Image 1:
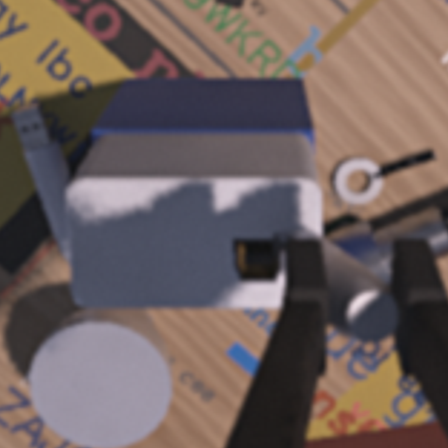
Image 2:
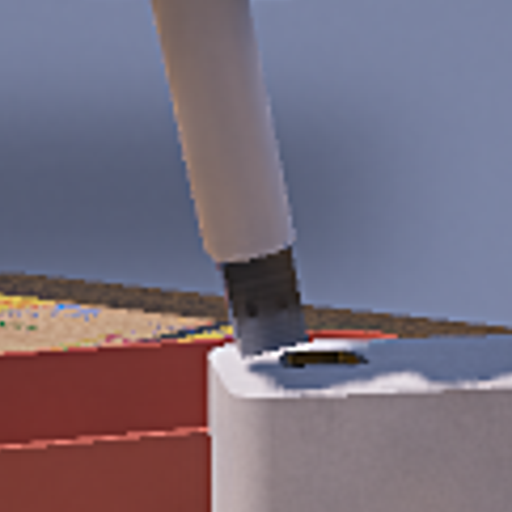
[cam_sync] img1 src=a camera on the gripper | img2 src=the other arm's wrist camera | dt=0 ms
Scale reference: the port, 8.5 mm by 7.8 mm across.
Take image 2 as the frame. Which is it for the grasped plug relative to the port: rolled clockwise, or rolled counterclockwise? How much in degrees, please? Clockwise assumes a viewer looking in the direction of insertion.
counterclockwise, 2°
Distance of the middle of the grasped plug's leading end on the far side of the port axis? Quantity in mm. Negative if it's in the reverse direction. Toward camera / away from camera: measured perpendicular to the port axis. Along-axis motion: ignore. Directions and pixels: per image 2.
-5.0
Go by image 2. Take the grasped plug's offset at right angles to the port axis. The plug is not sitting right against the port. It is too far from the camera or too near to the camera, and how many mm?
Too near to the camera, by 5.0 mm.
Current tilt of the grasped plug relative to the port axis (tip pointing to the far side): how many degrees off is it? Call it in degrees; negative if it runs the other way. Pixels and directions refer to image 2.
11
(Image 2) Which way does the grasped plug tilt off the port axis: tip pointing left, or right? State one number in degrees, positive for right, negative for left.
10
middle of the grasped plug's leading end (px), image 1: [292, 248]
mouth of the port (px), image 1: [258, 260]
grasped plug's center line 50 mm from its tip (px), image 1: [368, 313]
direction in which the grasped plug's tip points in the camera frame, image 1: [-0.20, -0.14, 0.97]
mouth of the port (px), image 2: [321, 358]
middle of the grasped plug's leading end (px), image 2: [269, 341]
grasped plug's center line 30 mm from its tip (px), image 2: [218, 89]
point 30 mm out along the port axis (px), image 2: [319, 104]
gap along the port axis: 3.1 mm
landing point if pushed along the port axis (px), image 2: [270, 366]
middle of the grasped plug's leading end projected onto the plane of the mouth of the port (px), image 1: [291, 242]
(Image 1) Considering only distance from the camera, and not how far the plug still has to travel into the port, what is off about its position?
It is too close to the camera
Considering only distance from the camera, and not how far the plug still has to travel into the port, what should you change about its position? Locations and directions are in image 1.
Move it farther from the camera
